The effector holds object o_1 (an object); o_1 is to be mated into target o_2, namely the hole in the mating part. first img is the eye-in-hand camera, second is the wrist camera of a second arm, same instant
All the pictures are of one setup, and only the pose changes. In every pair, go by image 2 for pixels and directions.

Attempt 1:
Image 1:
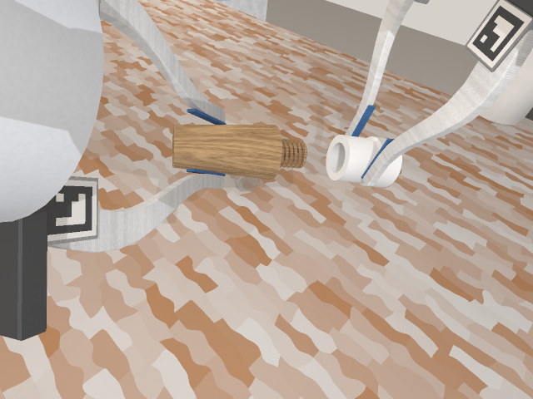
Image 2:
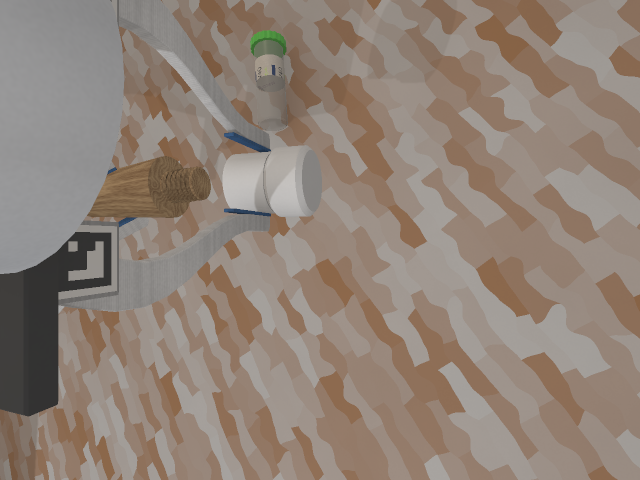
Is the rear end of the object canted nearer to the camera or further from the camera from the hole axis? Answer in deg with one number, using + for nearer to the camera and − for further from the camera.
0.0
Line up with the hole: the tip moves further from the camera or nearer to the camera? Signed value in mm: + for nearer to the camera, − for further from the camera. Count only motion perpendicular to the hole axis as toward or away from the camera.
2.5
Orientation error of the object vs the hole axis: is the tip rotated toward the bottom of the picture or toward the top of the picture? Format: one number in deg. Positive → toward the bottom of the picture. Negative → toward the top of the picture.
-3.8
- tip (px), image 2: [201, 183]
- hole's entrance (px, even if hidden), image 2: [238, 184]
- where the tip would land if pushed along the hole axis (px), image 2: [241, 181]

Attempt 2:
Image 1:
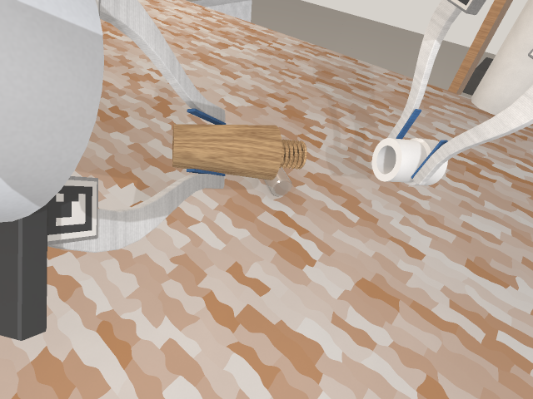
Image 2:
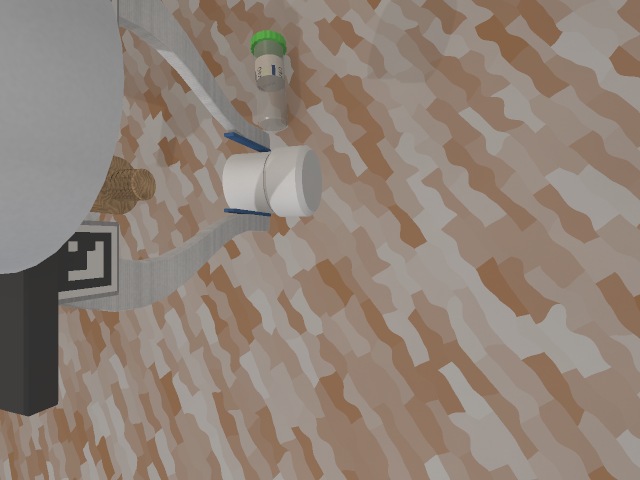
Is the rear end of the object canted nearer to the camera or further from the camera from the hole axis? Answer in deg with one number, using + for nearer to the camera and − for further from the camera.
-0.1
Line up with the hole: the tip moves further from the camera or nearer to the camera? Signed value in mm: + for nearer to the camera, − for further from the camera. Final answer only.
3.3
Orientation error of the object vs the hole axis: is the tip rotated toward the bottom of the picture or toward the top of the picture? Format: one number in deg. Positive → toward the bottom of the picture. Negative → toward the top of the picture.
0.4
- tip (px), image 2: [145, 184]
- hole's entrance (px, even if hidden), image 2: [238, 184]
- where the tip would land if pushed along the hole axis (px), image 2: [242, 179]
